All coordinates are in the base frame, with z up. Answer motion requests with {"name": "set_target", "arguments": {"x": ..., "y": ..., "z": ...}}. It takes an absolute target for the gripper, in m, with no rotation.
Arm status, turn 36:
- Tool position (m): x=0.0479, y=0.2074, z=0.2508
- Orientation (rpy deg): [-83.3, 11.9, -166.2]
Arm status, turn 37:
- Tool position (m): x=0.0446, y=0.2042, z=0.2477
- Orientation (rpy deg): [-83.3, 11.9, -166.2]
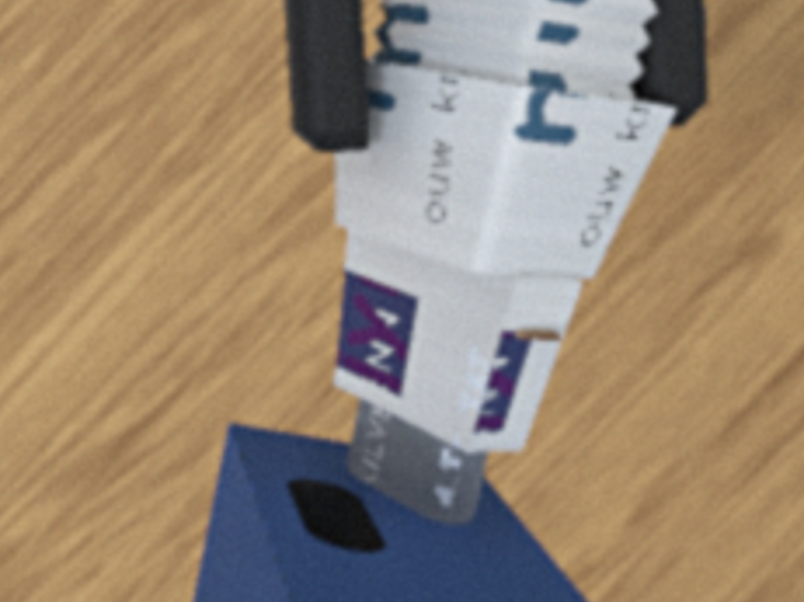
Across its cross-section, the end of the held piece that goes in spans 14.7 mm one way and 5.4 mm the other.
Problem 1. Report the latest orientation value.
[-83.3, 11.9, -166.2]
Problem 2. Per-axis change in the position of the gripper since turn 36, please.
x=-0.0033, y=-0.0032, z=-0.0031
